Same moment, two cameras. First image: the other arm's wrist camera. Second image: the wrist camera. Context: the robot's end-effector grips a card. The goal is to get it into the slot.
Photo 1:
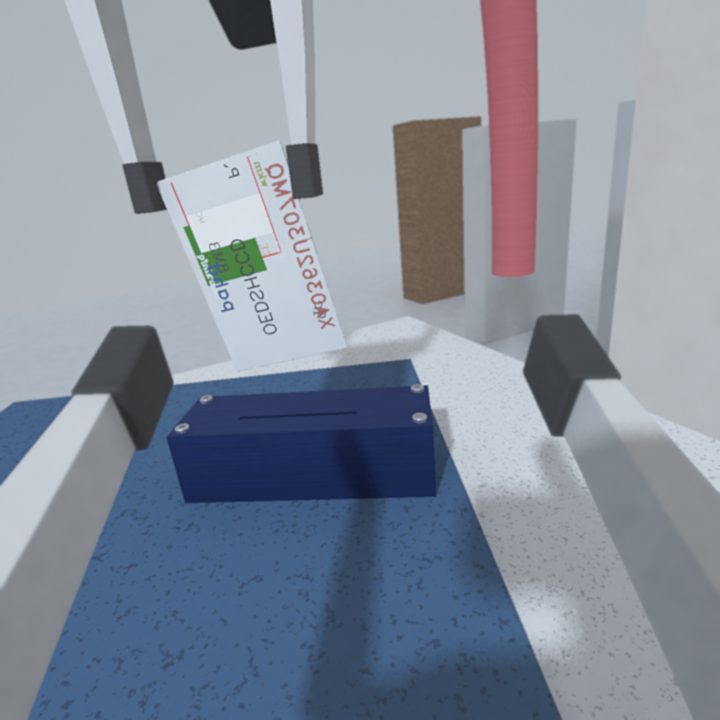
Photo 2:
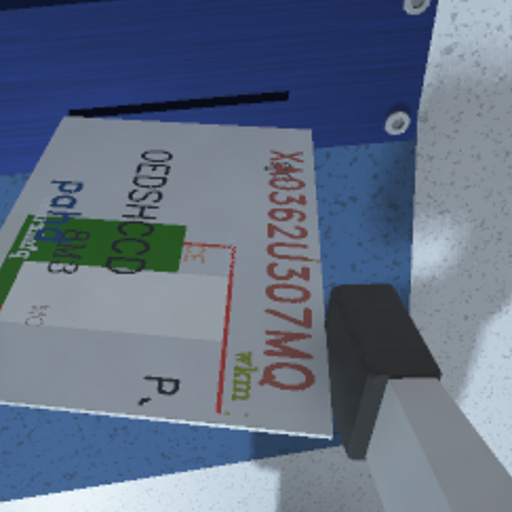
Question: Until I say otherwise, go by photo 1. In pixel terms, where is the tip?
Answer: (290, 359)
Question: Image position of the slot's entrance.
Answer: (297, 415)
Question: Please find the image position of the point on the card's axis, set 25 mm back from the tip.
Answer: (271, 308)
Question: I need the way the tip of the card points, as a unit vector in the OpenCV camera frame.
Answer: [0.28, 0.88, 0.38]
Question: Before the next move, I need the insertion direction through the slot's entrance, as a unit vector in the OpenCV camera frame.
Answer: [0.09, 0.92, 0.37]
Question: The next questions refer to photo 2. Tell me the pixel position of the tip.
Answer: (185, 124)
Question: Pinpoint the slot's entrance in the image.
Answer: (178, 105)
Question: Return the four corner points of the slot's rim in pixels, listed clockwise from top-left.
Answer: (68, 110), (289, 90), (288, 100), (69, 119)
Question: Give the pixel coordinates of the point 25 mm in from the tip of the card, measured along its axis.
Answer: (171, 180)
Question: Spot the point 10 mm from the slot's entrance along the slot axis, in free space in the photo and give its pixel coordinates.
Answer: (181, 120)
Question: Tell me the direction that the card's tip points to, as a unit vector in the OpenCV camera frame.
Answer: [0.15, -0.66, 0.73]
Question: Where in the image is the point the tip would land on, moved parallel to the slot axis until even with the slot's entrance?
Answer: (176, 84)
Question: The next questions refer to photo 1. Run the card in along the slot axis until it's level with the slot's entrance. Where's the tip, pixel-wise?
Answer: (298, 410)
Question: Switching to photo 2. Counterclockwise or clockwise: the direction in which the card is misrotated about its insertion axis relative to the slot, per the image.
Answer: clockwise
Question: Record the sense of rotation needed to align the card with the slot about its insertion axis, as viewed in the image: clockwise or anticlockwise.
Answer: anticlockwise
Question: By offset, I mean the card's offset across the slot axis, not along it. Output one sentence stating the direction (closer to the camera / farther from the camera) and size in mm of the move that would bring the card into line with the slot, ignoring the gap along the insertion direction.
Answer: Move it 5.1 mm farther from the camera.
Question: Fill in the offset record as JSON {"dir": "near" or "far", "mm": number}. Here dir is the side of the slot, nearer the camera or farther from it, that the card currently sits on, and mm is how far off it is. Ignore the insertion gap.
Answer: {"dir": "near", "mm": 5.1}
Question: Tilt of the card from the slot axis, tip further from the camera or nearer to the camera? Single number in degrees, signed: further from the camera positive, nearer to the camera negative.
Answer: 0
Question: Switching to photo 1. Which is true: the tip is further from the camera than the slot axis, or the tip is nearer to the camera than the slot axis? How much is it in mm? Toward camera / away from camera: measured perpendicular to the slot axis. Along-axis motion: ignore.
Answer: 5.0 mm further
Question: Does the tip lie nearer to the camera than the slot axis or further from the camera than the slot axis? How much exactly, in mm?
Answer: 5.0 mm further
